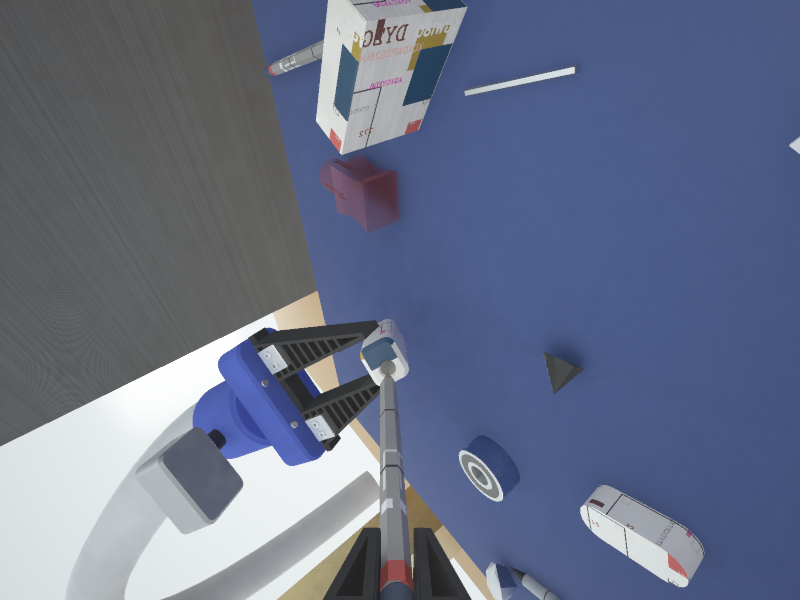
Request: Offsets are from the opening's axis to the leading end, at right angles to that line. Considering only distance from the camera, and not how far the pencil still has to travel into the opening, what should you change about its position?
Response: Move it closer to the camera

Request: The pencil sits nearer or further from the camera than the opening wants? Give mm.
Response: Further, 2 mm.

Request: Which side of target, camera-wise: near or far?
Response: Far.

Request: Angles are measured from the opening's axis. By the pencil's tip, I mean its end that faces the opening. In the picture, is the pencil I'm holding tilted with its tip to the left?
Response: Yes

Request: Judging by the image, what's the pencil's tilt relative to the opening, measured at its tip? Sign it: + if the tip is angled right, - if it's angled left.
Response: -2.6°

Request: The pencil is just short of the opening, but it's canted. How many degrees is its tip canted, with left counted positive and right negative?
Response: +2.6°

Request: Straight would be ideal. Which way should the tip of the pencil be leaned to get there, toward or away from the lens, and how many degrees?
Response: Away from the lens, 5.0°
